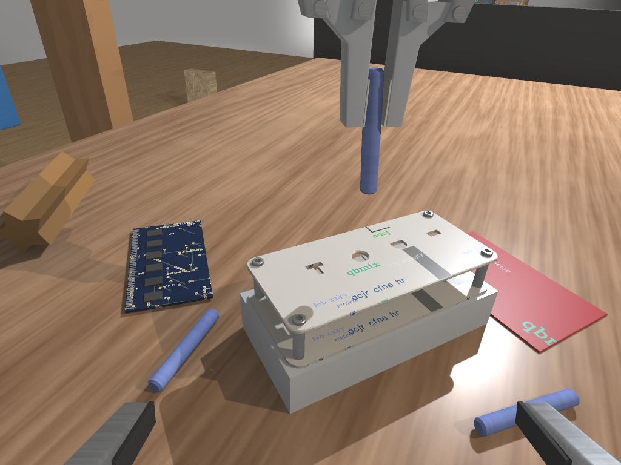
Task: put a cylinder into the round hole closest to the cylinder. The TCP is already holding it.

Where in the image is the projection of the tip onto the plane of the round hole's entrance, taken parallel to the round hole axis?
[361, 258]
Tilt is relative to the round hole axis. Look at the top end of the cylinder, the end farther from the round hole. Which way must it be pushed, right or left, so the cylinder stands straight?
Right
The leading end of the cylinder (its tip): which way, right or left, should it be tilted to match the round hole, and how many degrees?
Left, 3°
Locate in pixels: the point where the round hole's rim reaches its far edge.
[360, 251]
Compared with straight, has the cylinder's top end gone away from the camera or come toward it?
Away
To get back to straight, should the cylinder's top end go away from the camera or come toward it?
Toward
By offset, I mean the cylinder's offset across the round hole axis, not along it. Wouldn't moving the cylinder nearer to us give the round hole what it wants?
No
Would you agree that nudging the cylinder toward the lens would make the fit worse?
Yes
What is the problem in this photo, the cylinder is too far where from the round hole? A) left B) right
B
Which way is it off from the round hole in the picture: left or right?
Right
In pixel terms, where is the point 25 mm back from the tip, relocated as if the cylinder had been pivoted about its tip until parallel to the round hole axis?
[374, 136]
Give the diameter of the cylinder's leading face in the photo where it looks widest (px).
13
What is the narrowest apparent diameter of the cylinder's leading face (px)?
5
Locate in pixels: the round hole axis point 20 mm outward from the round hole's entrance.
[363, 220]
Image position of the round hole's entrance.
[359, 255]
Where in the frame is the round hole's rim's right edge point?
[367, 256]
